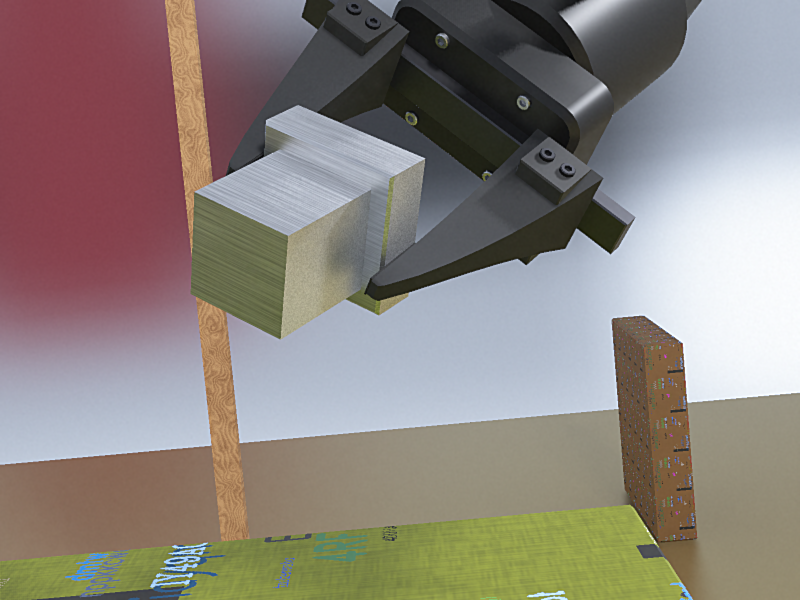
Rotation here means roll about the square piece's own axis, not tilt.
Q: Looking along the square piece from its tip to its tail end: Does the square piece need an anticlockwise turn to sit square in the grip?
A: no
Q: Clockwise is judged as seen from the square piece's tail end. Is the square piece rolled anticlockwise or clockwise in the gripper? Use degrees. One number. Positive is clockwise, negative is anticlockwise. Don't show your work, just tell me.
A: +18
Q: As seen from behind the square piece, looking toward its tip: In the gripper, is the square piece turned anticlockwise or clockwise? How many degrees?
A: clockwise, 18 deg
